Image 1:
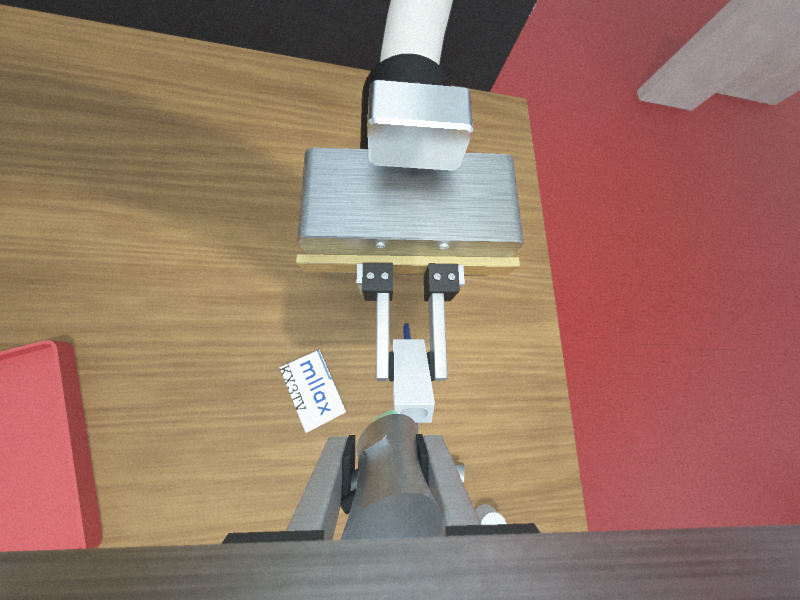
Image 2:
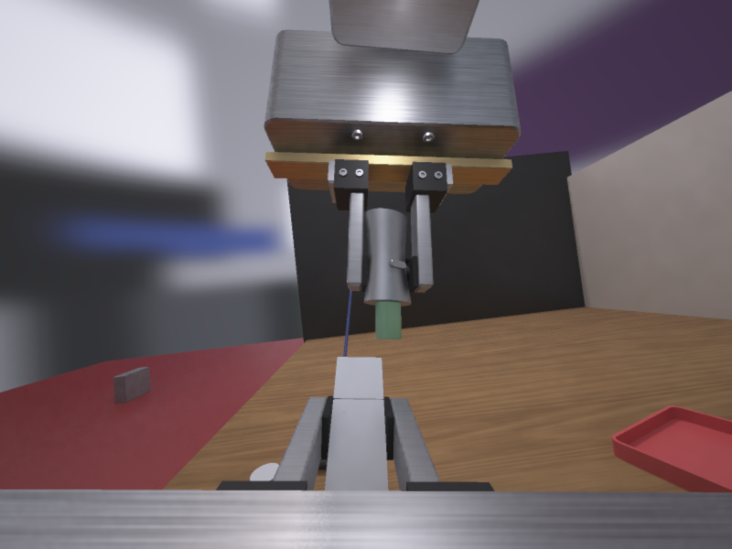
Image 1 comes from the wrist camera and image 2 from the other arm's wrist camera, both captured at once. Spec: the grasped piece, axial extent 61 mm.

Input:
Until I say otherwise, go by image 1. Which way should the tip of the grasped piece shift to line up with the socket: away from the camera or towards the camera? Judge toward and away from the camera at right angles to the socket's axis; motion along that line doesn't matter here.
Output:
away

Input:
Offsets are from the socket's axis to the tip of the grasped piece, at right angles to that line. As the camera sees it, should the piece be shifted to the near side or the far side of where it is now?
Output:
the far side

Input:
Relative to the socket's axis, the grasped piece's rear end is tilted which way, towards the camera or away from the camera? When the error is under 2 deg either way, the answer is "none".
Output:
towards

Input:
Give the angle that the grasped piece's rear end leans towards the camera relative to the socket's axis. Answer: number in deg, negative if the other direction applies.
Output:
33

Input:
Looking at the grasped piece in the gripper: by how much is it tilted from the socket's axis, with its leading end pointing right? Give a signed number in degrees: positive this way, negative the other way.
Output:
-3

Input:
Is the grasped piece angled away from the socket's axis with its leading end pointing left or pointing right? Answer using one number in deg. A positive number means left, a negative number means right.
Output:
3

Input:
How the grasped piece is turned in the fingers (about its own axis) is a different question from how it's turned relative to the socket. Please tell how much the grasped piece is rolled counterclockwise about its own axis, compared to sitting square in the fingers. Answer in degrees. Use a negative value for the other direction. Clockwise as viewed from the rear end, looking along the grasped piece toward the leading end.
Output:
31
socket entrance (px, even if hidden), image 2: [359, 365]

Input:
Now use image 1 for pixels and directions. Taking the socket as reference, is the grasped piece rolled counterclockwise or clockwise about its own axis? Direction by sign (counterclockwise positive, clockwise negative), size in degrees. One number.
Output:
31

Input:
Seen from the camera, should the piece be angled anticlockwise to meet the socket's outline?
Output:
No
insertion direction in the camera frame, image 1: [-0.04, -0.55, 0.83]
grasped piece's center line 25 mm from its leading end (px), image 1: [387, 451]
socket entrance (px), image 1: [413, 413]
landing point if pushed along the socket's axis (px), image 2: [390, 356]
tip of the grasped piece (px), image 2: [388, 339]
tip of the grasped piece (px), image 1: [386, 421]
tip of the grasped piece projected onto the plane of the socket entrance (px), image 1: [386, 404]
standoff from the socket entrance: 8.9 mm
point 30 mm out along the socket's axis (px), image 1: [419, 480]
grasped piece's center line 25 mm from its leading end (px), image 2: [387, 286]
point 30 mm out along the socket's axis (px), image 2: [360, 314]

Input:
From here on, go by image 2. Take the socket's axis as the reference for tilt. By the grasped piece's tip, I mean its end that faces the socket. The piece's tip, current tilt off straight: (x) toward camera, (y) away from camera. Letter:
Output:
y

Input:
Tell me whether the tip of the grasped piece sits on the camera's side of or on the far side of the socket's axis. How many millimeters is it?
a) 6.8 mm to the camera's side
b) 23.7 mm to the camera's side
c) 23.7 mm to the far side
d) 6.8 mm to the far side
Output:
a
